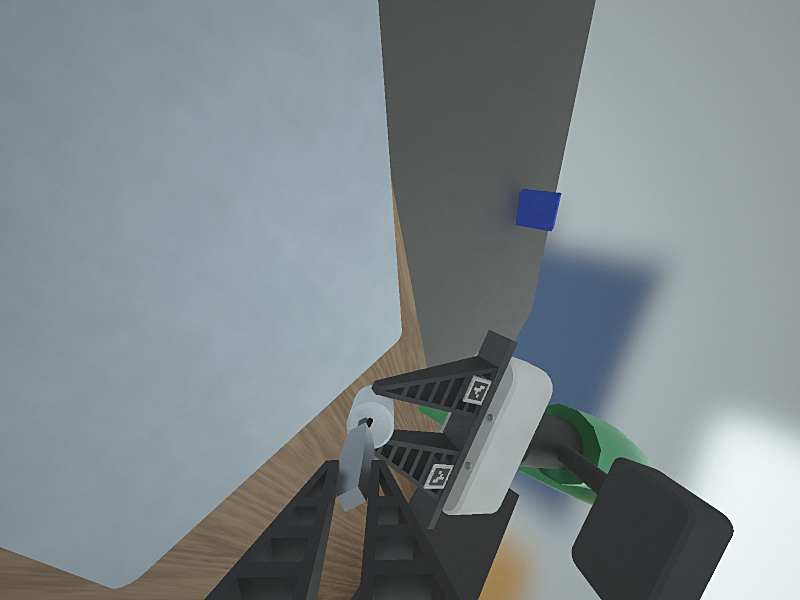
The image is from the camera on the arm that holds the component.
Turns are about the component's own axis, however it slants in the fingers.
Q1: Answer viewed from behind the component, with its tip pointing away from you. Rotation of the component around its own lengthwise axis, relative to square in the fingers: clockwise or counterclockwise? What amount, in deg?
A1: 27° counterclockwise
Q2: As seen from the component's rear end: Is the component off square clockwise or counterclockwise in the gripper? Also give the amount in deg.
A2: 27° counterclockwise
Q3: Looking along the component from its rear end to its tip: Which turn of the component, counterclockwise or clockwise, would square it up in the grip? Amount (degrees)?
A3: 27° clockwise
